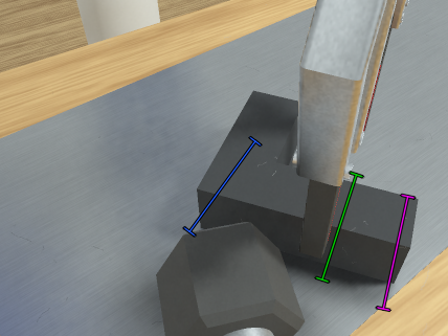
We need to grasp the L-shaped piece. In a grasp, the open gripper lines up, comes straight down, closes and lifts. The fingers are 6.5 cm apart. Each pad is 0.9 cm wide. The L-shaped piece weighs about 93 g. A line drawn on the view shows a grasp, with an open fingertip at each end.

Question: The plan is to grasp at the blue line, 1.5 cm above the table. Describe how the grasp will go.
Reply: A finger hits the L-shaped piece on the way in.
